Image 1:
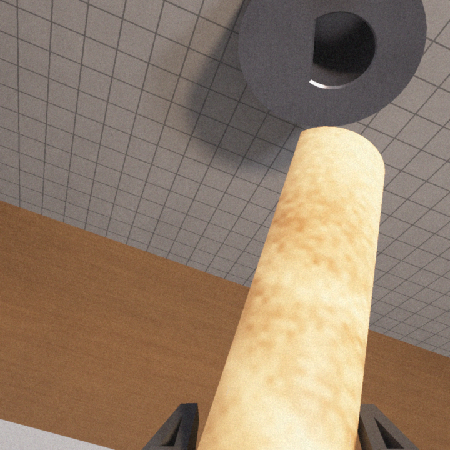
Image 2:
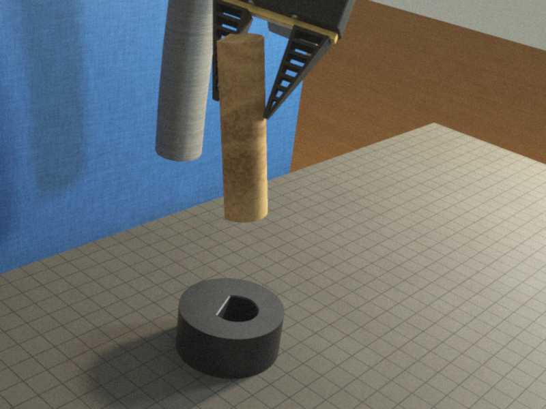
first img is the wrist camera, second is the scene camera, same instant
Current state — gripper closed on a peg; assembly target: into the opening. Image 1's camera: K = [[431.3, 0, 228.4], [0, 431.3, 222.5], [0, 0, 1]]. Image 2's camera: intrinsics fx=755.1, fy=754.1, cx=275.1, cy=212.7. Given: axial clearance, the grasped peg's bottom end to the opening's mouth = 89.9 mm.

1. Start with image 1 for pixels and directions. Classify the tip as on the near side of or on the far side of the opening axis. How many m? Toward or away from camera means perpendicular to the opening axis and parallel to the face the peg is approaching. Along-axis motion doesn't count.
Near side, 0.001 m
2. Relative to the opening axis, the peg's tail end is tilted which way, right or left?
Left
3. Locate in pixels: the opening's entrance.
(335, 52)
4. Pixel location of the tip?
(329, 171)
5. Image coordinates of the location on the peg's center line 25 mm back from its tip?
(317, 221)
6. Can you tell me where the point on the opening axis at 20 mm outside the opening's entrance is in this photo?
(335, 73)
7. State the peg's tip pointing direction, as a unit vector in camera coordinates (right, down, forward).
[0.30, -0.71, 0.63]
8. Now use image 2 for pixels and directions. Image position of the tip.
(244, 212)
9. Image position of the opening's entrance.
(235, 308)
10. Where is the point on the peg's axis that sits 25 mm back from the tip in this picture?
(243, 183)
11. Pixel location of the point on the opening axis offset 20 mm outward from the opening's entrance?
(238, 288)
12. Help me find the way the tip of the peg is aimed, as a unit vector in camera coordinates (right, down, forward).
[0.01, 0.91, 0.41]
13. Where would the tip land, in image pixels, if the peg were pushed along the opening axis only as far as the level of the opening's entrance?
(233, 306)
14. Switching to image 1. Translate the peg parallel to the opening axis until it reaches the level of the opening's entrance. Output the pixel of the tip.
(329, 50)
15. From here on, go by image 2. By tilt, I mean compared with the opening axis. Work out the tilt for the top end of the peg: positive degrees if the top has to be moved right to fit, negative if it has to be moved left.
+8°
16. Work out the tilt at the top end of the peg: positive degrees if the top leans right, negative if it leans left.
-8°
